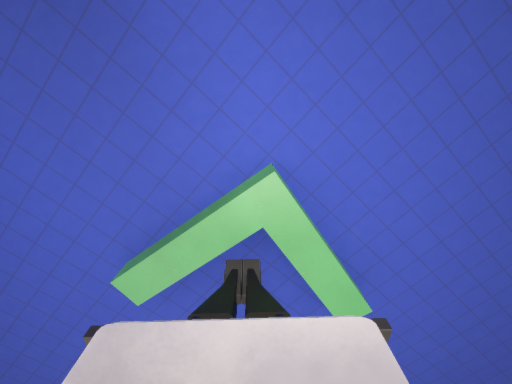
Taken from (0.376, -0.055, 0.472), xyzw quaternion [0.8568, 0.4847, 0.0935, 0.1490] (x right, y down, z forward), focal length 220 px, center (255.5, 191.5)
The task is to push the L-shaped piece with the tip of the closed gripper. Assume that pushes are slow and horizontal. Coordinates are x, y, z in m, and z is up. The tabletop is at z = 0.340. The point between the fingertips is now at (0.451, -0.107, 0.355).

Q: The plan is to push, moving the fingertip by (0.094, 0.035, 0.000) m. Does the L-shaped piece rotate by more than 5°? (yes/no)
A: no
